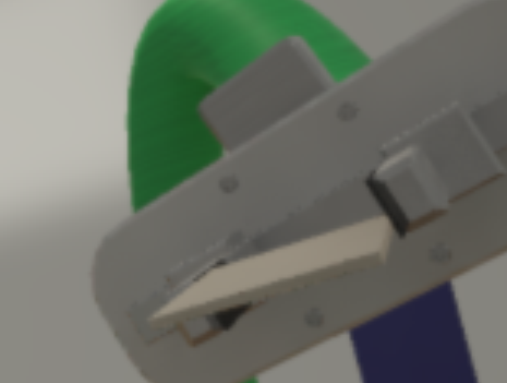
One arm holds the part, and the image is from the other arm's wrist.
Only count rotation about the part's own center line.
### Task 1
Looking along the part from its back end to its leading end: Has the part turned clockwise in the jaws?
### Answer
No
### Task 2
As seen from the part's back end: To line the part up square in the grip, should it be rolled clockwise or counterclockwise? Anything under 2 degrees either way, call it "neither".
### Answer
Clockwise
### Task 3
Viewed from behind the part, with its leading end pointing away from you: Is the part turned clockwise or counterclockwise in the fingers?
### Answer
Counterclockwise
